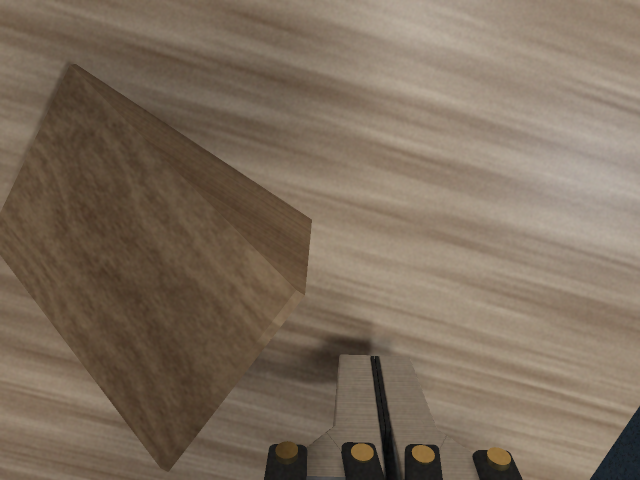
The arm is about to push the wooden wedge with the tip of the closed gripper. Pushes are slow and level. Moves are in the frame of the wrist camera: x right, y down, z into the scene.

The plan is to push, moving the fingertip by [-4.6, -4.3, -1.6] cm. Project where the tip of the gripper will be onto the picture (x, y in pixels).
[193, 239]

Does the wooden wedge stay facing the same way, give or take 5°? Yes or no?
No
